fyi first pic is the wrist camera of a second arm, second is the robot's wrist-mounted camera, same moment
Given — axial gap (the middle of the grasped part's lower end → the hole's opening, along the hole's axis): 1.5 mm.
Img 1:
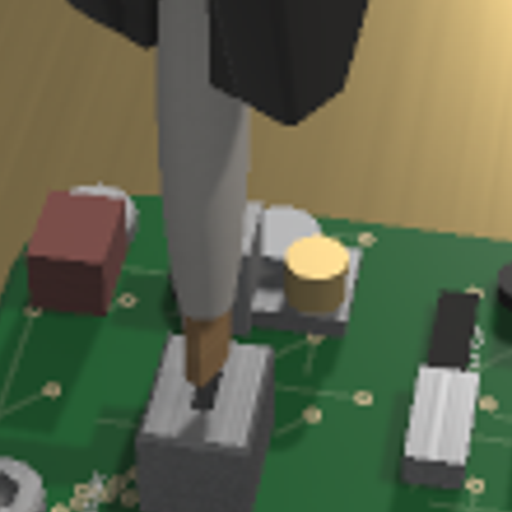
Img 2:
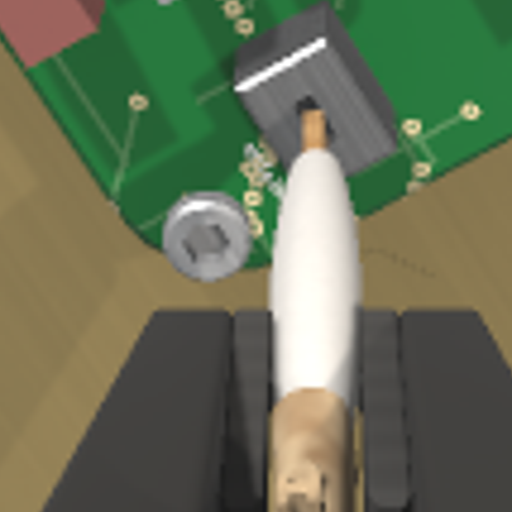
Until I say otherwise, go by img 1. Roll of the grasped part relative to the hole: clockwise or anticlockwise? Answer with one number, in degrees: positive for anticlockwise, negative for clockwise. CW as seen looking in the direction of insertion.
-23
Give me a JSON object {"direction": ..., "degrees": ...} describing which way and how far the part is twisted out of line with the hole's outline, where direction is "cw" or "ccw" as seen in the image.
{"direction": "cw", "degrees": 23}
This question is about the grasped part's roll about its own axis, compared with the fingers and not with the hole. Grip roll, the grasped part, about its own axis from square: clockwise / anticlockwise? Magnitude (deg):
anticlockwise, 7°
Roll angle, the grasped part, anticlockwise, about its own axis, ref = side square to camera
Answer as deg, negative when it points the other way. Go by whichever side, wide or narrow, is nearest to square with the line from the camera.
-35
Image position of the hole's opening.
[206, 389]
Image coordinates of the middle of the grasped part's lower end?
[207, 373]
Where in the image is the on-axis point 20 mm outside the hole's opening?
[202, 159]
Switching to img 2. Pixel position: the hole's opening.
[315, 122]
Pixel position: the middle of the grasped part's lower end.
[316, 131]
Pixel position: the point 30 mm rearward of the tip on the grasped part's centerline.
[315, 382]
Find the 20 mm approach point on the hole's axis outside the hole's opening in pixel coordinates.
[315, 270]
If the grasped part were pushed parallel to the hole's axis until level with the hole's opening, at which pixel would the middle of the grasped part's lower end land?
[316, 121]
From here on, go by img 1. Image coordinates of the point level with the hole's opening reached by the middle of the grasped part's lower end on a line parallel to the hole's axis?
[207, 389]
